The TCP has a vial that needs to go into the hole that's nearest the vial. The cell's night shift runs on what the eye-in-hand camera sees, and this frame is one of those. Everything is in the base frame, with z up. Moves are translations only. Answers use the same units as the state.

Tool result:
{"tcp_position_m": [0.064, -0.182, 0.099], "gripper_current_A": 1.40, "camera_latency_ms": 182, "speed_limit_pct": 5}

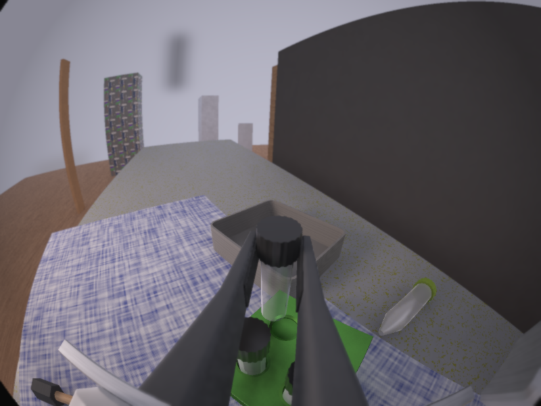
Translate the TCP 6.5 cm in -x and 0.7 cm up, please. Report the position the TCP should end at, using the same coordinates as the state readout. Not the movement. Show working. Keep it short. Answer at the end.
Now at [0.064, -0.182, 0.099]
Move by [-0.065, 0.000, 0.007]
x: 0.064 - 0.065 = -0.001
y: -0.182 + 0.000 = -0.182
z: 0.099 + 0.007 = 0.106
Final answer: [-0.001, -0.182, 0.106]

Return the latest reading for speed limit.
5%

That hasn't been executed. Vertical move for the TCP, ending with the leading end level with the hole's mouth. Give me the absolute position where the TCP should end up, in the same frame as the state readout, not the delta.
[0.064, -0.182, 0.087]
